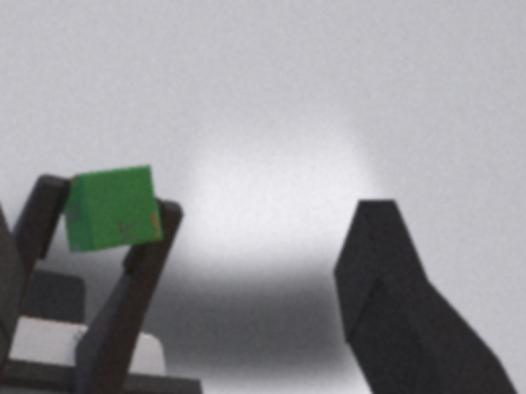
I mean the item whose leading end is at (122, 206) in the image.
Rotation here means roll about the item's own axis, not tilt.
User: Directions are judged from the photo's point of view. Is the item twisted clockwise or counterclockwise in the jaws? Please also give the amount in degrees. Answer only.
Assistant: 20 deg counterclockwise
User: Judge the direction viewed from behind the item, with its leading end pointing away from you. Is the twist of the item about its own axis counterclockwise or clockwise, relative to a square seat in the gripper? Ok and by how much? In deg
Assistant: 20 deg clockwise
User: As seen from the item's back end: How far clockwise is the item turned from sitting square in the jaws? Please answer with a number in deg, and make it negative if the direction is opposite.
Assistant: 20
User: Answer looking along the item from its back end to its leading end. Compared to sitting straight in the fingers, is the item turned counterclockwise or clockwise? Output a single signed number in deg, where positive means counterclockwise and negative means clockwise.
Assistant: -20
